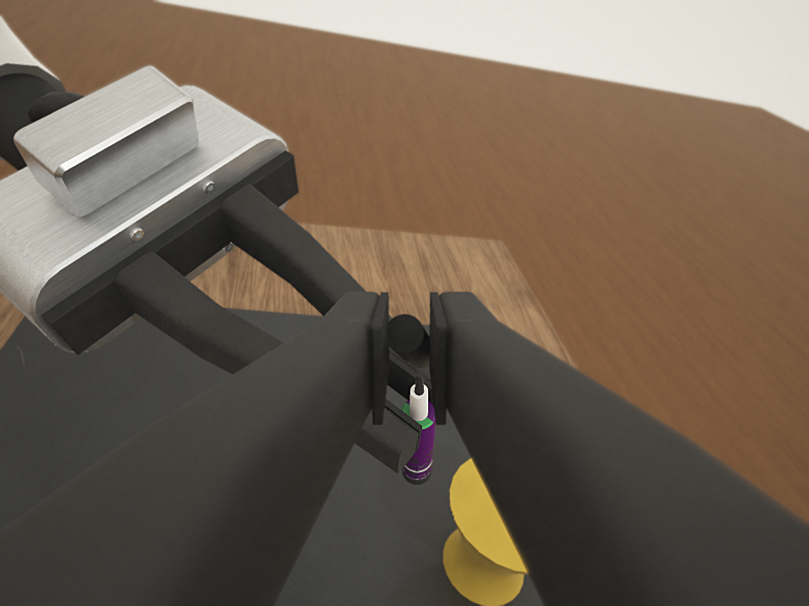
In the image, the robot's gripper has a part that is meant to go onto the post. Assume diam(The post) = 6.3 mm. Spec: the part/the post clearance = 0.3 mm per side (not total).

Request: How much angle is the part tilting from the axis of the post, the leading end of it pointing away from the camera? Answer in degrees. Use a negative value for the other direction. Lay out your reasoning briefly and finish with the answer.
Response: Leading end at [419, 352]
20 mm back along its center line: [409, 340]
If it were straight, that would be at [420, 309]
The difference has a component of 26.2 px nearer to the camera
At about 3.21 px/mm, that's 26.2 / 3.21 = 8.2 mm
Its back end leans asin(8.2 / 20) = 24° that way, so its leading end points further from the camera
Answer: +24
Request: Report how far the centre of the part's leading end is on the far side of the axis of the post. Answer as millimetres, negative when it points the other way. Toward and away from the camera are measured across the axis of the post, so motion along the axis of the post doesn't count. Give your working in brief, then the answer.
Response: Leading end at [419, 352], post at [419, 375]
Gap along the axis ≈ 13.0 mm
Pushed straight on, it lands at [419, 375]
Its miss has a component of 0.0 px nearer to the camera
Scale that way ≈ 2.86 px/mm
Offset = 0.0 / 2.86 = 0.0 mm
Answer: 0.0
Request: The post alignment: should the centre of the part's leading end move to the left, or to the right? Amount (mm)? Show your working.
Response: Leading end at [419, 352], post at [419, 375]
Gap along the axis ≈ 13.0 mm
Pushed straight on, it lands at [419, 375]
Its miss has a component of 0.6 px to the left
Scale that way ≈ 3.29 px/mm
Offset = 0.6 / 3.29 = 0.2 mm
Answer: Right, 0.2 mm
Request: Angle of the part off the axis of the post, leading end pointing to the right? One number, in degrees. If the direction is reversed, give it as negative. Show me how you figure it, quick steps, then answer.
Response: Leading end at [419, 352]
20 mm back along its center line: [409, 340]
If it were straight, that would be at [420, 309]
The difference has a component of 10.3 px to the left
At about 3.95 px/mm, that's 10.3 / 3.95 = 2.6 mm
Its back end leans asin(2.6 / 20) = 7° that way, so its leading end points to the right
Answer: +7
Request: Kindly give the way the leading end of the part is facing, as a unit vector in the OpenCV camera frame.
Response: [0.15, 0.24, 0.96]
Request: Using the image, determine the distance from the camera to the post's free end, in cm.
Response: 16.7 cm
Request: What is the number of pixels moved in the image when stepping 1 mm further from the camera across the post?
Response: 2.9
